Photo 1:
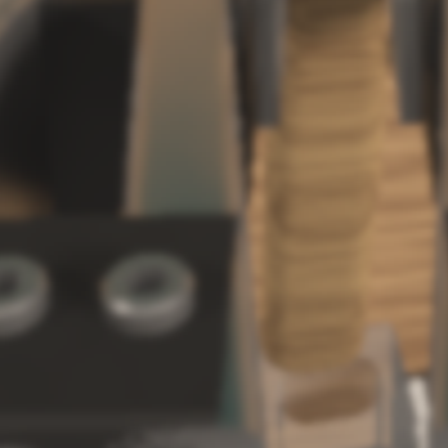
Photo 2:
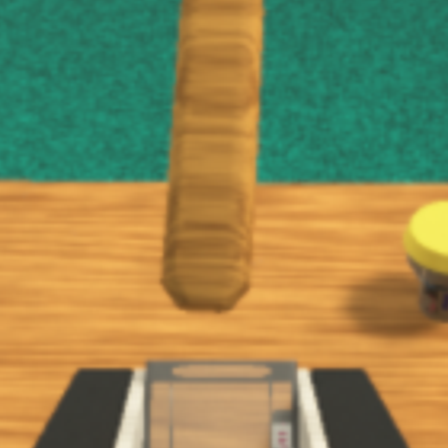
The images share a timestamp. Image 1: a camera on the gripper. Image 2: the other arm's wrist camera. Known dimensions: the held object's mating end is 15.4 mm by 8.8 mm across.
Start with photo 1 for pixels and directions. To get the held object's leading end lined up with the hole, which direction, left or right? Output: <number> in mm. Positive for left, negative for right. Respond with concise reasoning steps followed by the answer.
Leading end at (311, 356), hole at (329, 388)
Gap along the axis ≈ 10.9 mm
Pushed straight in, it lands at (312, 396)
Its miss has a component of 17.8 px left
Scale that way ≈ 6.48 px/mm
Offset = 17.8 / 6.48 = 2.7 mm
=> -2.7

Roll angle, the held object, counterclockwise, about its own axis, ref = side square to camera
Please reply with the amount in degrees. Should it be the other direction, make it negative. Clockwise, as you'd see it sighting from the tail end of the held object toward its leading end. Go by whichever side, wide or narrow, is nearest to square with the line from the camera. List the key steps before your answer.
Across its leading end, its midline runs from (280, 359) to (341, 352)
Square to the camera, that would run from (280, 353) to (341, 358)
So it's rolled about 11° counterclockwise
=> 11

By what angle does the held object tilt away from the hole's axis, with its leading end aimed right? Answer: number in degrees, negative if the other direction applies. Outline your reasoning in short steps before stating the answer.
Leading end at (311, 356)
50 mm back along its center line: (324, 138)
If it were straight, that would be at (304, 140)
The difference has a component of 20.1 px right
At about 7.66 px/mm, that's 20.1 / 7.66 = 2.6 mm
Its tail end leans asin(2.6 / 50) = 3° that way, so its leading end points left
=> -3

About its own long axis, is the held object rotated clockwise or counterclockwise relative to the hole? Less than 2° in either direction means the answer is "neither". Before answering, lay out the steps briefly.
Across its leading end, its midline runs from (280, 359) to (341, 352)
Matched to the hole, that would run from (281, 361) to (340, 350)
So it's rolled about 4° clockwise
=> Clockwise
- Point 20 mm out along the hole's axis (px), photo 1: (328, 313)
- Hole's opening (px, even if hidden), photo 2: (221, 371)
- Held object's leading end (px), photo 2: (204, 308)
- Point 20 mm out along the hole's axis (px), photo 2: (221, 258)
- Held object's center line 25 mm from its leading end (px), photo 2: (212, 171)
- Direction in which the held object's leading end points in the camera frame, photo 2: [-0.05, 0.95, -0.31]
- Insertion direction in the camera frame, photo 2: [0.00, 0.95, -0.31]
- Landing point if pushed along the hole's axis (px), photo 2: (203, 371)
